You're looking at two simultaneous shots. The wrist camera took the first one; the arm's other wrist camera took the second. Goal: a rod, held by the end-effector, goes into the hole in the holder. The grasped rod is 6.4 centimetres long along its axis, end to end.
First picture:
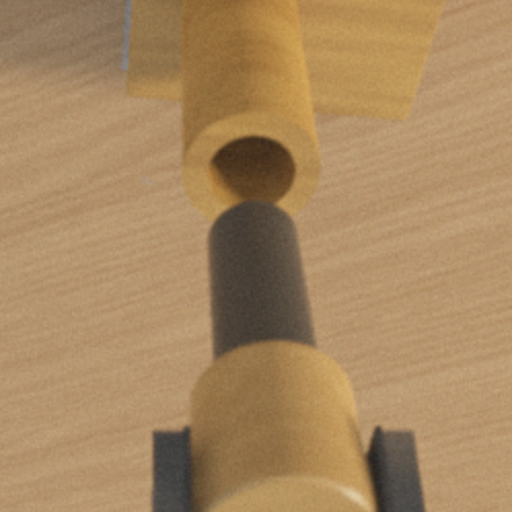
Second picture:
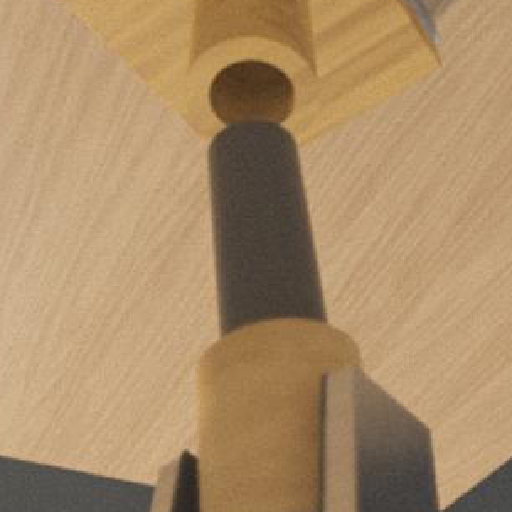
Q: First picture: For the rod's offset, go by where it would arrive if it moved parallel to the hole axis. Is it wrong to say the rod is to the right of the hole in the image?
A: Yes

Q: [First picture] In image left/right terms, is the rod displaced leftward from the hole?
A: Yes

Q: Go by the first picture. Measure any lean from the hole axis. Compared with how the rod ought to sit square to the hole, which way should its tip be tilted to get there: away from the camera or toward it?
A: Toward it

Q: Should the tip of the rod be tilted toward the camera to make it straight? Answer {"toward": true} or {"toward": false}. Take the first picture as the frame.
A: {"toward": true}

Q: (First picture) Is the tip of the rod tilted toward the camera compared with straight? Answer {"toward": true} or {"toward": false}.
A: {"toward": false}

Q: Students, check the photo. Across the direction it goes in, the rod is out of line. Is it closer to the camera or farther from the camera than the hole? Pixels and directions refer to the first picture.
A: Farther

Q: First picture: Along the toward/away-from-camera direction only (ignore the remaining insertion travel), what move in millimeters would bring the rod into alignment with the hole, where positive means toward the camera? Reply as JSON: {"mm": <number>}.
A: {"mm": 0.6}

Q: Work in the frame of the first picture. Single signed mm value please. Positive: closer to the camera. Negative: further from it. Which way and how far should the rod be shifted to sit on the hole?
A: 0.6
